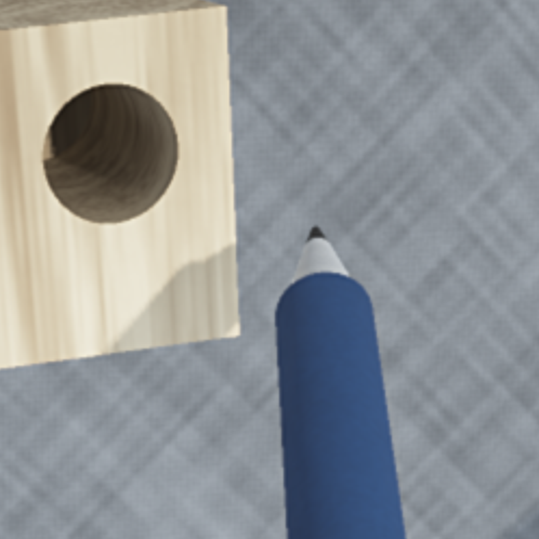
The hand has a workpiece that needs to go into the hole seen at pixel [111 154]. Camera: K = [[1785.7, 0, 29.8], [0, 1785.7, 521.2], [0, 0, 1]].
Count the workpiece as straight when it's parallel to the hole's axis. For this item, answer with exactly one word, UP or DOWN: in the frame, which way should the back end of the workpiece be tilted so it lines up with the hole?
UP
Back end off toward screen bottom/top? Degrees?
Toward screen bottom, 15.1°
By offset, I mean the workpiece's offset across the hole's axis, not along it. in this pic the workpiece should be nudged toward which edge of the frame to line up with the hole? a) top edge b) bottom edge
a
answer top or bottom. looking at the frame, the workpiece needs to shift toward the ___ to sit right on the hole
top
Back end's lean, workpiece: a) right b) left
b
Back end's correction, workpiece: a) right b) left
a
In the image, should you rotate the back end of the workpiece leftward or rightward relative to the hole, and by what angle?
Rightward, 15.6°
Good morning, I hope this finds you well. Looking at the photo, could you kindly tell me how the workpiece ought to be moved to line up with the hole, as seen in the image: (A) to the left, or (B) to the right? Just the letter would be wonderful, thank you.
A
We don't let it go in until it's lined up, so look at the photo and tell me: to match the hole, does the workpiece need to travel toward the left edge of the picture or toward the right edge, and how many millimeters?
Toward the left edge, 19.0 mm
